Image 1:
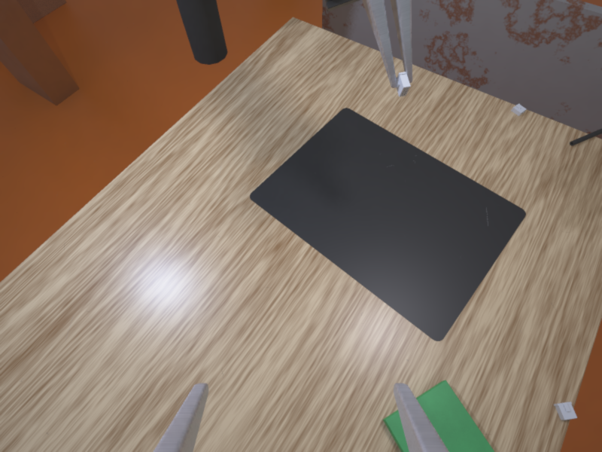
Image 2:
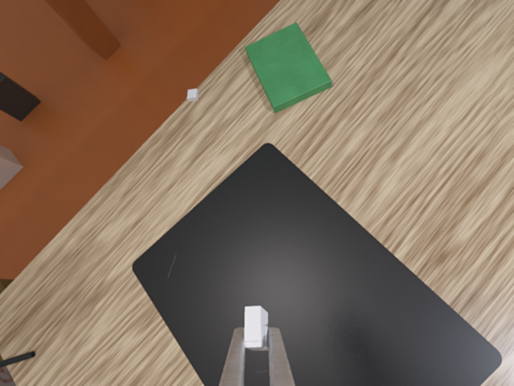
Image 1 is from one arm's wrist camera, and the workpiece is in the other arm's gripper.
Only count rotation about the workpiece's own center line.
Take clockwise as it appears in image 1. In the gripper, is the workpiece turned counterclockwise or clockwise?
clockwise
